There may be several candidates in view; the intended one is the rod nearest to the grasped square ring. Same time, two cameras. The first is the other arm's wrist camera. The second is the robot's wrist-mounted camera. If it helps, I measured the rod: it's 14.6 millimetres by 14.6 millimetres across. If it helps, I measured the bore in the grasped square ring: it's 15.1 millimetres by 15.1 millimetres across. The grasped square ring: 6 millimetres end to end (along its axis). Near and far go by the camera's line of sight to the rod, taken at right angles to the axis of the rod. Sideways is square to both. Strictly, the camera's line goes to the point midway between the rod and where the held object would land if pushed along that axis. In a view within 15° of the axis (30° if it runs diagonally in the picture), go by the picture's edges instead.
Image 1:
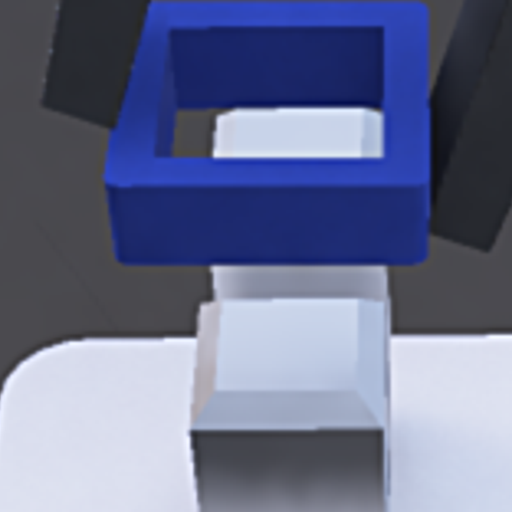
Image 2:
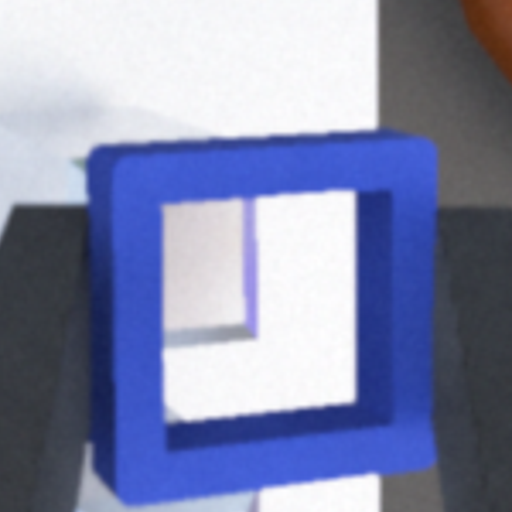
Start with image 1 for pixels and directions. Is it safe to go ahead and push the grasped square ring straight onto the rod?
Yes. It's lined up and straight, so guide it straight on.
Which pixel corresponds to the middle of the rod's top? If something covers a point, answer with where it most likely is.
(287, 344)
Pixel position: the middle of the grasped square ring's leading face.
(276, 172)
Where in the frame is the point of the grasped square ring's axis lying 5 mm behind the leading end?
(273, 108)
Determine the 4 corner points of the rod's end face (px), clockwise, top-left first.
(221, 300), (358, 298), (356, 390), (214, 391)
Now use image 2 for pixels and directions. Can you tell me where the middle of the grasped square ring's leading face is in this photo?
(246, 297)
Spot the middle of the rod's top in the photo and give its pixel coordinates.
(173, 256)
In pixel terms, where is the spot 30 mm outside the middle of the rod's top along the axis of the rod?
(337, 348)
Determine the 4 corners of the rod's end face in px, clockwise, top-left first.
(101, 188), (242, 178), (243, 322), (103, 336)
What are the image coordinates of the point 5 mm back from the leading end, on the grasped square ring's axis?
(273, 313)
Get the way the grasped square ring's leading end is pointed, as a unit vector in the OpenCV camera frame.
[-0.37, -0.05, 0.93]
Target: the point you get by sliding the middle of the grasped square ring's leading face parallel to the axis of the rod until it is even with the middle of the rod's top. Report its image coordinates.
(173, 256)
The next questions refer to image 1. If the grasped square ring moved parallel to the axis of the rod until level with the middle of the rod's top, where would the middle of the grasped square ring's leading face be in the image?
(288, 343)
